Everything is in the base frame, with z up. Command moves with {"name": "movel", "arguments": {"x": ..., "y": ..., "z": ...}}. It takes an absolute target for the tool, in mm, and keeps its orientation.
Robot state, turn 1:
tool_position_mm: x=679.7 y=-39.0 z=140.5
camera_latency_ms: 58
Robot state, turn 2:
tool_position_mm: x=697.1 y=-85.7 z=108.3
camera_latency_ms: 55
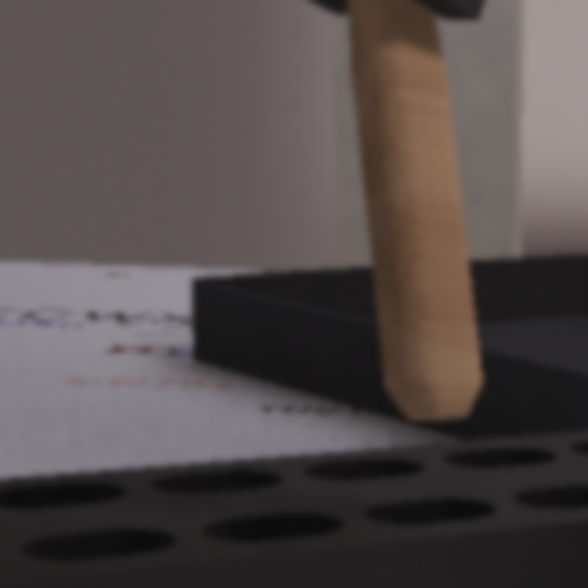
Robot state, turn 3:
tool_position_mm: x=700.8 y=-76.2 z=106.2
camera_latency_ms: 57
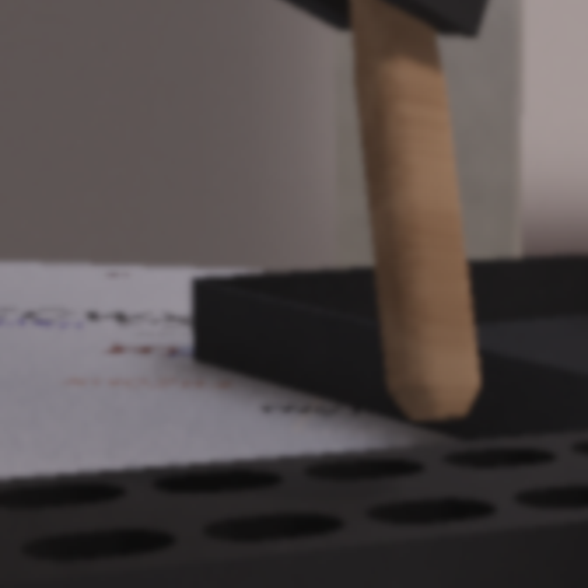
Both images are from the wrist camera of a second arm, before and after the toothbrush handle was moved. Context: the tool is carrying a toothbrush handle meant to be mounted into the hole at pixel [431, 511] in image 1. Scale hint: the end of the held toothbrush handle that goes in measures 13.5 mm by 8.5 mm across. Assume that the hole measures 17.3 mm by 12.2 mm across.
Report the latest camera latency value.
57 ms

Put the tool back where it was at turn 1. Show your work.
Now at x=700.8 y=-76.2 z=106.2
Move by x=-21.1 y=37.2 z=34.3
x: 700.8 - 21.1 = 679.7
y: -76.2 + 37.2 = -39.0
z: 106.2 + 34.3 = 140.5
Final answer: {"name": "movel", "arguments": {"x": 679.7, "y": -39.0, "z": 140.5}}
